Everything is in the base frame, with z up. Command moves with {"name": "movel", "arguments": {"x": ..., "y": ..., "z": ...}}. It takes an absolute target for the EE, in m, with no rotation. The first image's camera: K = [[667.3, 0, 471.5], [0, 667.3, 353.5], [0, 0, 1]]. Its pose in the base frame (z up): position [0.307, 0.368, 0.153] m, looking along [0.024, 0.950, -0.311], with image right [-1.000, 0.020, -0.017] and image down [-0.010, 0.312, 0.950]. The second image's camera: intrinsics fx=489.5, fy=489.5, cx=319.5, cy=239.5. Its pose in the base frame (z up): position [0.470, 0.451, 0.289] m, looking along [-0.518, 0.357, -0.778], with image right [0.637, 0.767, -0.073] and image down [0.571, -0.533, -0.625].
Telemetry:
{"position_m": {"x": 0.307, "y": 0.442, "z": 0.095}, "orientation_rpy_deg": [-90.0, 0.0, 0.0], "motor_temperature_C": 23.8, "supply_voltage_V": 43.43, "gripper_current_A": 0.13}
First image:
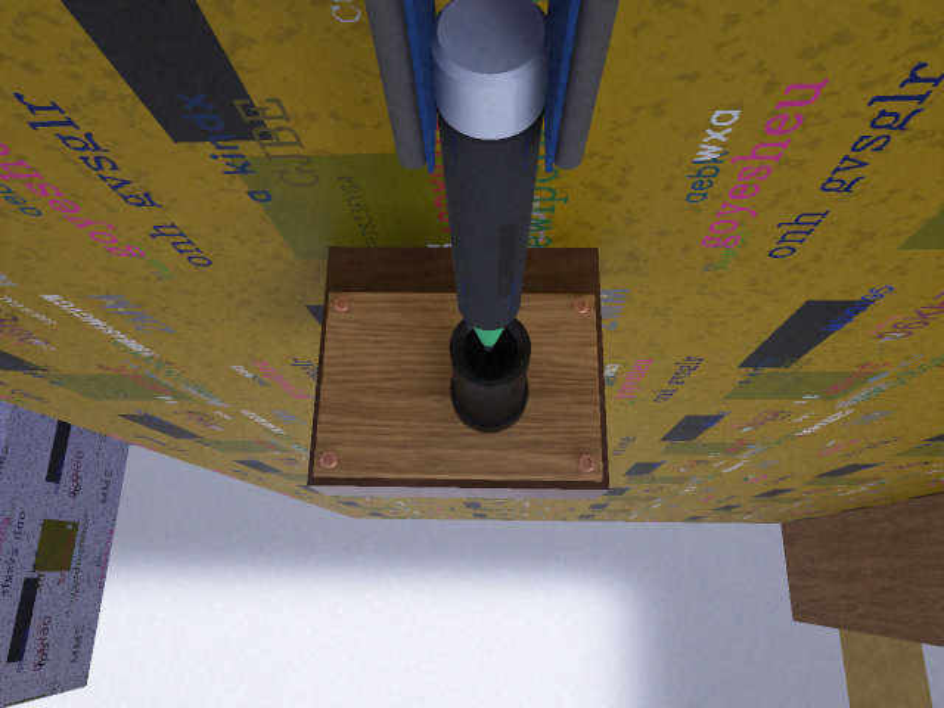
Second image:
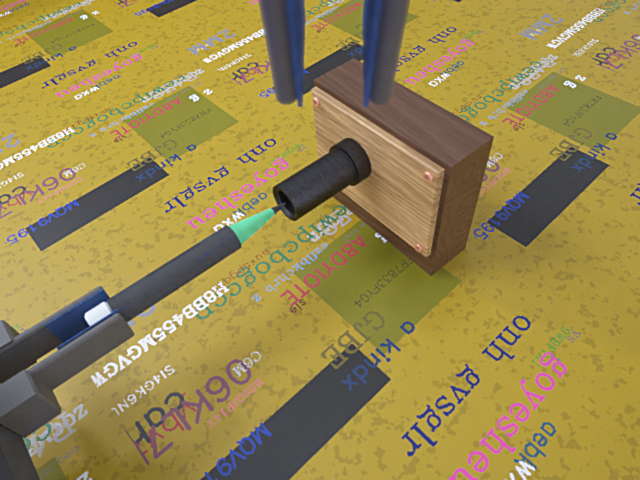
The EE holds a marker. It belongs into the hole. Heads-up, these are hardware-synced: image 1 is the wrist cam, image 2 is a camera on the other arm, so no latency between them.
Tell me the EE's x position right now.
0.307
